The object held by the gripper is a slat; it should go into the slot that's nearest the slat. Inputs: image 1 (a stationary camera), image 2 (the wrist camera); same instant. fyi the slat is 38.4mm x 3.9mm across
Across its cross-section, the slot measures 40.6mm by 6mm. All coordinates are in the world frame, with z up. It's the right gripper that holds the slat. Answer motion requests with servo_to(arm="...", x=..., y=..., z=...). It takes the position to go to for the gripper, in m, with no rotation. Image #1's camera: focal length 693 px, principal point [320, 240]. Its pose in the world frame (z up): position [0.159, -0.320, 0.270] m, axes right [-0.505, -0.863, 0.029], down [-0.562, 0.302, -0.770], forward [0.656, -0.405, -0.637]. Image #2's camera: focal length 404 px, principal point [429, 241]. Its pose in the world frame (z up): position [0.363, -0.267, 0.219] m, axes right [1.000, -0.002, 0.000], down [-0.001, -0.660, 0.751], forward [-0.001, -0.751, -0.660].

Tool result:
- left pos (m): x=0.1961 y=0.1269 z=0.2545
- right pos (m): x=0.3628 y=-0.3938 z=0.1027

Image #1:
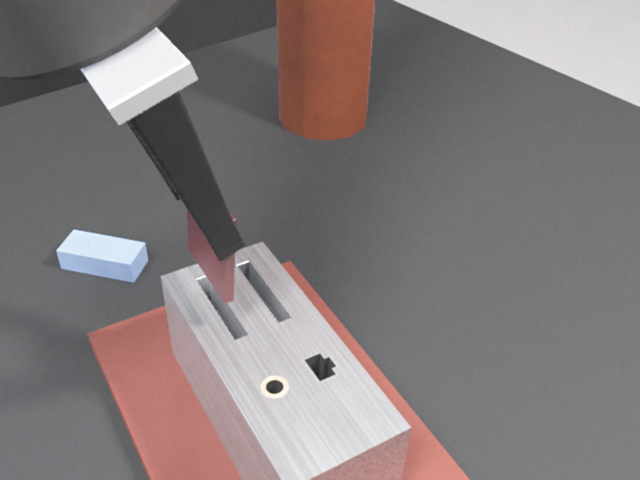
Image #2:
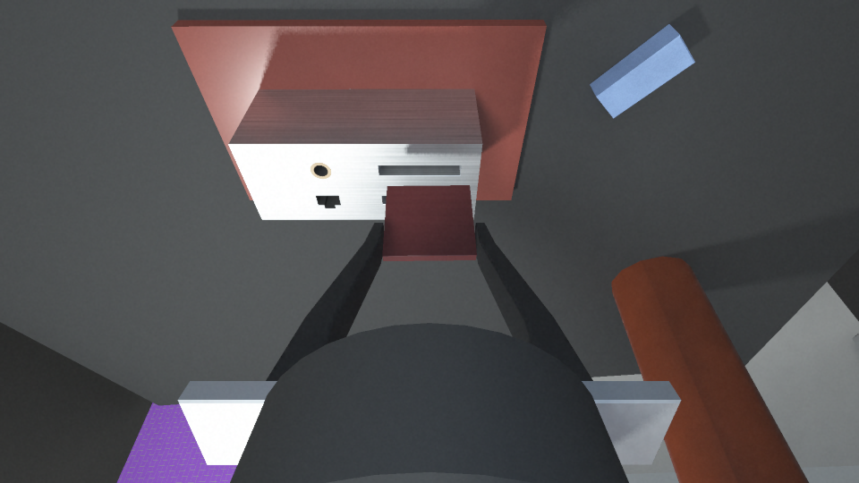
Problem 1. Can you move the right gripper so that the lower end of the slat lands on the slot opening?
servo_to(arm="right", x=0.3584, y=-0.3959, z=0.0873)
